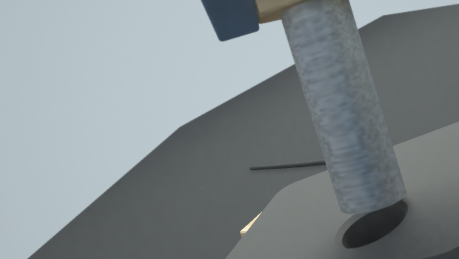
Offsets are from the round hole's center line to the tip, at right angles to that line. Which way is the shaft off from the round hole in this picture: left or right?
right
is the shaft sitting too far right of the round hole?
yes
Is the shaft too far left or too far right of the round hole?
right
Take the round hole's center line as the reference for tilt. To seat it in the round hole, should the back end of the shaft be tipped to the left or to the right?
left
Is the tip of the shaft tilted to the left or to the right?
The tip is tilted to the left.
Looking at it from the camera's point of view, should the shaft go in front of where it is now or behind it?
front
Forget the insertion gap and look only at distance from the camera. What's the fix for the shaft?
Move it toward the camera.
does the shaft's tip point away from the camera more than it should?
no
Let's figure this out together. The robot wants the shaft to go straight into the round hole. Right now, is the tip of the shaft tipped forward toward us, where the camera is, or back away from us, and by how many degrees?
Forward toward us, 4.9 degrees.
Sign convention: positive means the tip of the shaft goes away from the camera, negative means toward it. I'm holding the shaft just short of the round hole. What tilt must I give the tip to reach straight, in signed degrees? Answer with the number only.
4.9
